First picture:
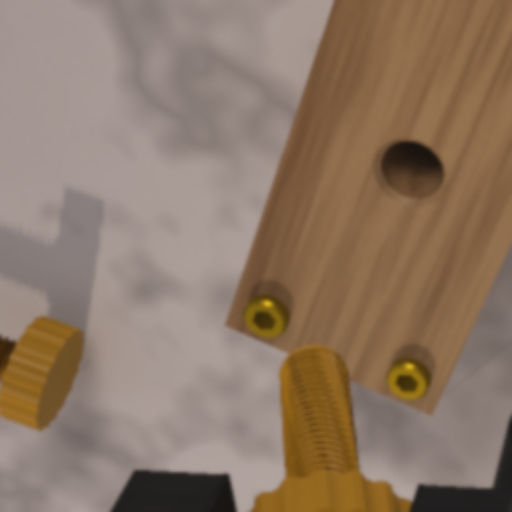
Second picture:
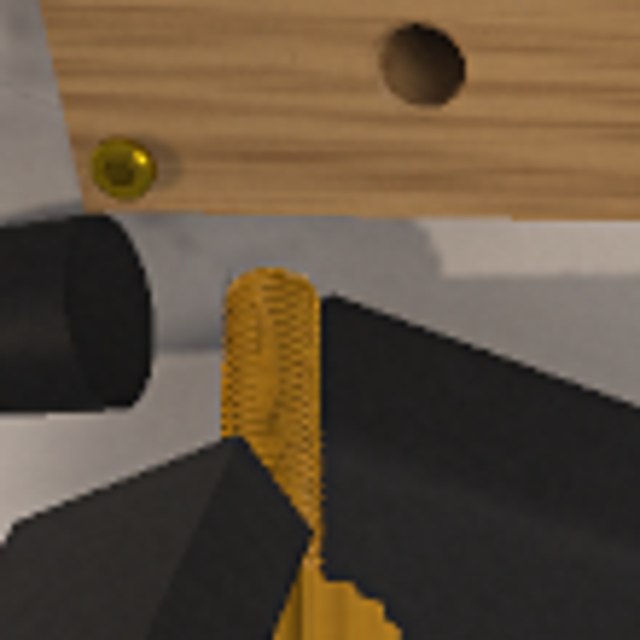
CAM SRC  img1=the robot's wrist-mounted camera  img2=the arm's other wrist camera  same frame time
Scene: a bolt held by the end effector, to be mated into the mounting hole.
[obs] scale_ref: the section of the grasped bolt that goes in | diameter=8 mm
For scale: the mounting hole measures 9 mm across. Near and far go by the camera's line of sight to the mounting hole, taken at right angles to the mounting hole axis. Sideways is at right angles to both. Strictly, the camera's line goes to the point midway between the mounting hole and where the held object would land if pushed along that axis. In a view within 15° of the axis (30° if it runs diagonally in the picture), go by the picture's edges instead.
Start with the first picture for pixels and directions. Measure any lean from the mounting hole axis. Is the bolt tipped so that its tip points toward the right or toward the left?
Its tip points toward the left.
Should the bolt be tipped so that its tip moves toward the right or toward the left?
Its tip should move toward the right.
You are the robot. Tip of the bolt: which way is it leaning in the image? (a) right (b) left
b
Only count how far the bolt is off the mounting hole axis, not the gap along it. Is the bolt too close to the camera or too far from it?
Too far
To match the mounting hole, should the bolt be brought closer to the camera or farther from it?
Closer
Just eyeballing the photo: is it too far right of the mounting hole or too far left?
It's too far right.
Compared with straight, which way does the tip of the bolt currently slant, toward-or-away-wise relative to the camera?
Away from the camera
